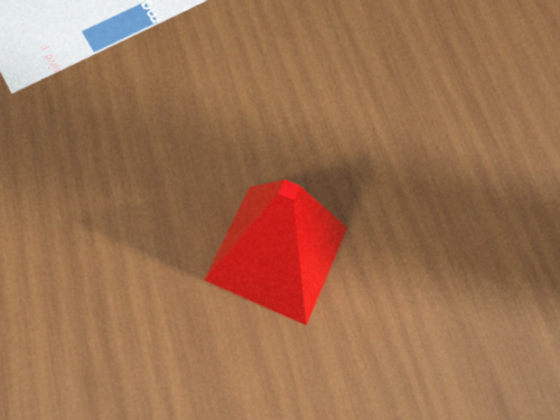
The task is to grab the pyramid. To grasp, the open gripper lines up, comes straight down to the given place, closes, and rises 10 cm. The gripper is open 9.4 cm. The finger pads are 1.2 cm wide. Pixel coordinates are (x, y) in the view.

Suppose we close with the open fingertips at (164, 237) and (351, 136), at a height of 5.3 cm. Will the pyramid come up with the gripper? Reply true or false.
false
